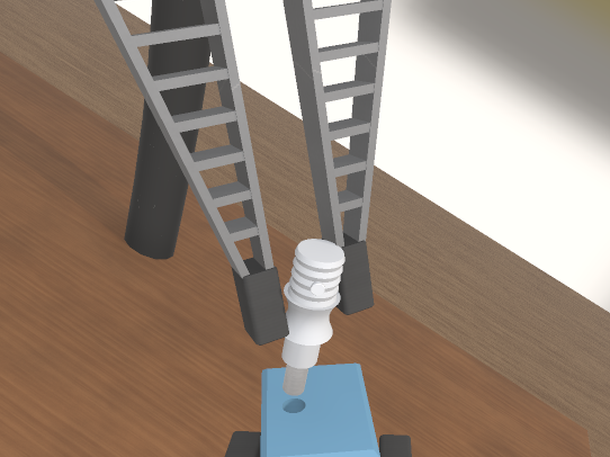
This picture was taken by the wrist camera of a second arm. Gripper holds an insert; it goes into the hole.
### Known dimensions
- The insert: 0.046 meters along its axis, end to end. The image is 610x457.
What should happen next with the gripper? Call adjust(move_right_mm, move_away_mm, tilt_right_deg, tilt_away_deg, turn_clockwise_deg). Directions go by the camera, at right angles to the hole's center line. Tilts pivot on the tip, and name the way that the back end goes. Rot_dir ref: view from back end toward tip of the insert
adjust(0.0, 0.0, -10, 5, 0)

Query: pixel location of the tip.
[293, 388]

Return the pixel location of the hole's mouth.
[293, 405]

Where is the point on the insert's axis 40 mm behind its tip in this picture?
[317, 270]

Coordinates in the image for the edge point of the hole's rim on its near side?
[294, 413]

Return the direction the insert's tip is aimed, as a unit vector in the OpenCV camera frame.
[-0.20, 0.86, 0.47]

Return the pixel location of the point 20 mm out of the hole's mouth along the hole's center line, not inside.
[291, 347]

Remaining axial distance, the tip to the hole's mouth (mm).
6.0 mm

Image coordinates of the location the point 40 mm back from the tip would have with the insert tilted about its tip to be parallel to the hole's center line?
[288, 262]

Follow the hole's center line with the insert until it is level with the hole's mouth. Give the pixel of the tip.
[293, 405]

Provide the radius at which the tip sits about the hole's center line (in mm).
0.0 mm
